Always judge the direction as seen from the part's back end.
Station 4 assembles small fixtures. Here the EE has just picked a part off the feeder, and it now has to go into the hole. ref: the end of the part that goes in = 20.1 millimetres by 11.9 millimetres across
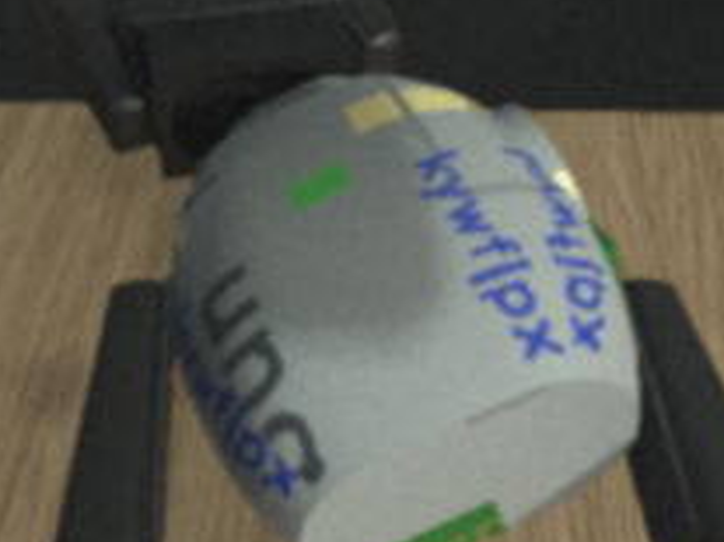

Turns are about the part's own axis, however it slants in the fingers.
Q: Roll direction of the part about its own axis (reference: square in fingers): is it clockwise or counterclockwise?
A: Counterclockwise
